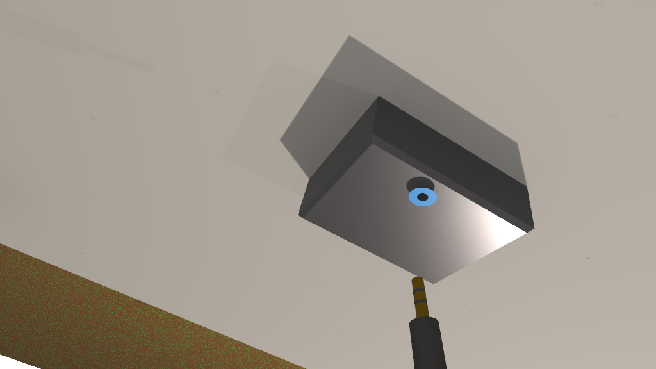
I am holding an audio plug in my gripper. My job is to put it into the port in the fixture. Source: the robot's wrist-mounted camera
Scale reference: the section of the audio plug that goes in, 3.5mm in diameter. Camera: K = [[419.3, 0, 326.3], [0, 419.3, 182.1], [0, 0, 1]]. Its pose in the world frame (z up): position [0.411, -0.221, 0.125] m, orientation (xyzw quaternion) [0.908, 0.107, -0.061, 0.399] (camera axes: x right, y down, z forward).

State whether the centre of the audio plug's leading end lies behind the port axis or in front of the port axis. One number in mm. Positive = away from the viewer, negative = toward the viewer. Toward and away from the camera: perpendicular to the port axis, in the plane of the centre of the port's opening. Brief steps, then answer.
Tip at (417, 278), port at (422, 197)
Gap along the axis ≈ 31.5 mm
Pushed straight in, it lands at (421, 199)
Its miss has a component of 2.5 px away from the viewer
Scale that way ≈ 1.95 px/mm
Offset = 2.5 / 1.95 = 1.3 mm
So: 1.3
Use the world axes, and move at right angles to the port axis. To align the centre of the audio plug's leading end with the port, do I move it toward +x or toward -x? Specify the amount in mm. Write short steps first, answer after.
Move to the right ≈ 0.2 mm, along [0.96, 0.27, 0.00]
Move away from the viewer ≈ -1.3 mm, along [0.27, -0.96, 0.00]
x: 0.2 × 0.96 + -1.3 × 0.27 = -0.2 mm
So: 0.2 mm -x
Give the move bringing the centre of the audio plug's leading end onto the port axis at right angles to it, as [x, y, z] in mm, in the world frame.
[-0.1, 1.3, 0.0]
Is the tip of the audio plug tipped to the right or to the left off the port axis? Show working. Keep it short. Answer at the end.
Tip at (417, 278)
20 mm back along its center line: (427, 345)
If it were straight, that would be at (413, 344)
The difference has a component of 13.7 px to the right
At about 3.94 px/mm, that's 13.7 / 3.94 = 3.5 mm
Its back end leans asin(3.5 / 20) = 10° that way, so its tip points to the left
So: left
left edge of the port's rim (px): (417, 196)
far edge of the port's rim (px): (422, 200)
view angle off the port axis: 47 deg
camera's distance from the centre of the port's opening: 14.8 cm
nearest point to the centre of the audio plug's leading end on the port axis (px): (418, 276)
